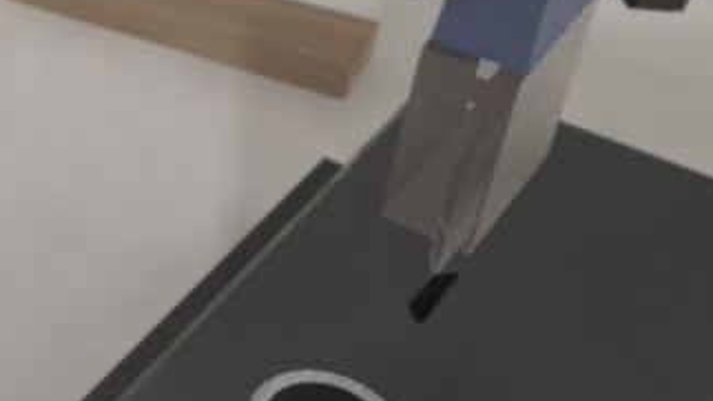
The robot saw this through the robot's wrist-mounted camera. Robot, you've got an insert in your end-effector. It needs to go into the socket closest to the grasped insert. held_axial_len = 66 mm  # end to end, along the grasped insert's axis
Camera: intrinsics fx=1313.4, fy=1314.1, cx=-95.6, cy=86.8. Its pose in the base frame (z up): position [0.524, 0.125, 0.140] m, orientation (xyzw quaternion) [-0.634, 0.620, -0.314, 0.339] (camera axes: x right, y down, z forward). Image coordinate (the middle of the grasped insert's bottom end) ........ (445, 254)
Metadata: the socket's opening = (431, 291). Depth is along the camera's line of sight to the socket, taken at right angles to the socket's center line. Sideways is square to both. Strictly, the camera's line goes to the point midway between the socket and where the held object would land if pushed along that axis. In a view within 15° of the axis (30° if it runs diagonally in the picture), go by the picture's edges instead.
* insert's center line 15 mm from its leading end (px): (482, 125)
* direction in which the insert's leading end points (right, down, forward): [0.02, 0.82, 0.57]
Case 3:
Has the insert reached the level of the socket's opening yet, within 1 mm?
no
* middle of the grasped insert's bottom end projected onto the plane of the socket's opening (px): (427, 317)
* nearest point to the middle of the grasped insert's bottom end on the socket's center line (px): (449, 228)
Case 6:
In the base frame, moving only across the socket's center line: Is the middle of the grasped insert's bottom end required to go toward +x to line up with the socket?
yes
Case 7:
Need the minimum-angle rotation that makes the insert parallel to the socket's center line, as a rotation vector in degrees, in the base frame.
[0, 0, 0]
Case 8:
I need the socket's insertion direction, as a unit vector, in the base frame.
[0.00, 0.00, -1.00]
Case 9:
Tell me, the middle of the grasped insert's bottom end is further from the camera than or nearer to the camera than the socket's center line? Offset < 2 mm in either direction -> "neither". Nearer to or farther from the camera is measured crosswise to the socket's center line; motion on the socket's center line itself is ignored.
nearer
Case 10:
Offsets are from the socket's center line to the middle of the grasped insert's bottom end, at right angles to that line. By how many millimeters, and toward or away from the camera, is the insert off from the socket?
4 mm toward the camera.
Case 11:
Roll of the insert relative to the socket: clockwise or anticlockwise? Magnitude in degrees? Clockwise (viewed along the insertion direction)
0°
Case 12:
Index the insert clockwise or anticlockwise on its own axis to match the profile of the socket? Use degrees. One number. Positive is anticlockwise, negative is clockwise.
0
